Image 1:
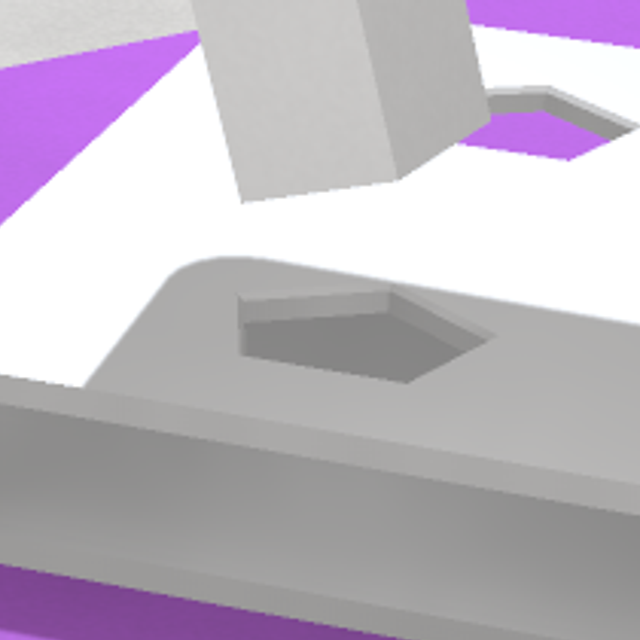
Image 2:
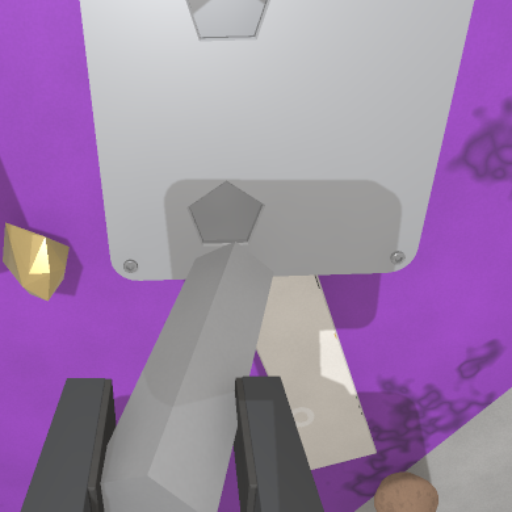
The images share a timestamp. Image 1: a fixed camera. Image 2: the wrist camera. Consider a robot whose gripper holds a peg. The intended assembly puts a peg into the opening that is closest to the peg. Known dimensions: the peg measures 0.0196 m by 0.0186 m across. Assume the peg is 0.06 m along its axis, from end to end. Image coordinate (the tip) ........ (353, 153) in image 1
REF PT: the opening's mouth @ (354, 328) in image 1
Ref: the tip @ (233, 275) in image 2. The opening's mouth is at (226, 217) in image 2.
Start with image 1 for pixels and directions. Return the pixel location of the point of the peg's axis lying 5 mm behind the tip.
(337, 87)

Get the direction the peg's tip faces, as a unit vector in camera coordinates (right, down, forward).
[0.25, 0.87, 0.42]

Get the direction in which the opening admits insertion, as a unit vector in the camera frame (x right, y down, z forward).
[-0.05, 0.87, 0.50]

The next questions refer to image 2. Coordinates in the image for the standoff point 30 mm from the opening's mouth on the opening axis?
(237, 285)

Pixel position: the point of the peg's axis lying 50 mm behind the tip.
(170, 456)

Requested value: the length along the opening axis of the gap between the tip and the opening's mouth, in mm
16 mm

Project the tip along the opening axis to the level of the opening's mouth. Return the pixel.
(227, 240)

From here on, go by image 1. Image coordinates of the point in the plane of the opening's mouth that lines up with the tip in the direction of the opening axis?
(336, 362)

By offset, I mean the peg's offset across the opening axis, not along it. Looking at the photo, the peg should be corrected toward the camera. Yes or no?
No

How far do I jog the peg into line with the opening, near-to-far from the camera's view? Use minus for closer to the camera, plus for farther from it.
+7 mm

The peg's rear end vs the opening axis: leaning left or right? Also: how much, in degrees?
left, 17 degrees

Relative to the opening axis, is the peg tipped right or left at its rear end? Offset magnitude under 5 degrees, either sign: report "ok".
left

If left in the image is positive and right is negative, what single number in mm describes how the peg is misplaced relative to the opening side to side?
+1 mm

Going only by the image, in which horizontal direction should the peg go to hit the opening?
Rightward

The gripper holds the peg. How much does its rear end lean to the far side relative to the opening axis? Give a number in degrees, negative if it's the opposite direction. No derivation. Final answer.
2

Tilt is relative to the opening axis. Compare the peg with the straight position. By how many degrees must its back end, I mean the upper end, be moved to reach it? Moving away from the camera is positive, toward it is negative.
-2°
